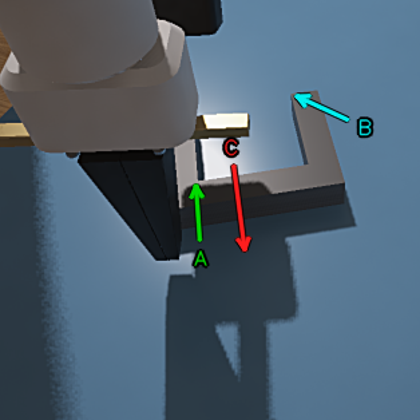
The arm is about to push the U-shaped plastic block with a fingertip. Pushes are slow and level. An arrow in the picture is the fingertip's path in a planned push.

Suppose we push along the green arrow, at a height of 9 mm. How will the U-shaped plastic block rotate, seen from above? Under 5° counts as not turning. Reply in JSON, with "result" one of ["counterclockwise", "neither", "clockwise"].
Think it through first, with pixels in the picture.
The push goes from [199, 239] to [196, 186].
In the picture, it goes mostly up.
The center of mass is at [252, 166].
The push's line passes left of the center of mass.
Pushing up, left of the center of mass, turns it clockwise.
Answer: {"result": "clockwise"}
